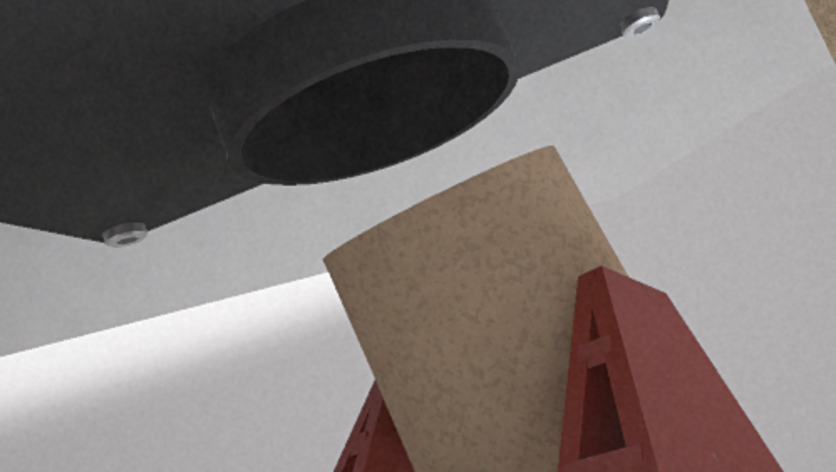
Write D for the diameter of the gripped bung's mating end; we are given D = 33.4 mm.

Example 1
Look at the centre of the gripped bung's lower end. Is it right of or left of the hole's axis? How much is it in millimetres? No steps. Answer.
right, 3.2 mm

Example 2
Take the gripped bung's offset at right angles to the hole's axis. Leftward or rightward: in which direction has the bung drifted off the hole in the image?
Rightward

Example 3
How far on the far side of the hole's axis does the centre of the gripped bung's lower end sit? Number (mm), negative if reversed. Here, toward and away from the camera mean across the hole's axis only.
1.3

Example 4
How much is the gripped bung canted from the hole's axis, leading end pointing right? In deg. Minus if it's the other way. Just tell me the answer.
-6

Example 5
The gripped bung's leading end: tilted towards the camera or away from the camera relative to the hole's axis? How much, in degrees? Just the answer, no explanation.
towards, 10°

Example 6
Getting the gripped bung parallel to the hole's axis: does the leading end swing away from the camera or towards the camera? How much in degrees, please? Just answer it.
away, 10°

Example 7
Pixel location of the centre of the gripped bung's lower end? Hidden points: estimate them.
(440, 203)

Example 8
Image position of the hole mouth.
(381, 121)

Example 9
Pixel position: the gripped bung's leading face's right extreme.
(552, 148)

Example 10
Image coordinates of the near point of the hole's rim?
(357, 65)

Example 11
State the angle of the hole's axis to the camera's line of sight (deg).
69°

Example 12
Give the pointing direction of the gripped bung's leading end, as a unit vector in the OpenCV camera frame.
[-0.45, -0.89, -0.03]

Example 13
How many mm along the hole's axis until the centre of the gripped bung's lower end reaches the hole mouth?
12.1 mm

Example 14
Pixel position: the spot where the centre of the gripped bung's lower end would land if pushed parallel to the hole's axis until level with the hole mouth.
(406, 116)

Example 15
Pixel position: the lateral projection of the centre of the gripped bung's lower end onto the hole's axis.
(415, 210)

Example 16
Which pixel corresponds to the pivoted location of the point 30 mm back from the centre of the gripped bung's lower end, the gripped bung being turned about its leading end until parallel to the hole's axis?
(530, 433)

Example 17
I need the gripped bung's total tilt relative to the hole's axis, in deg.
11°
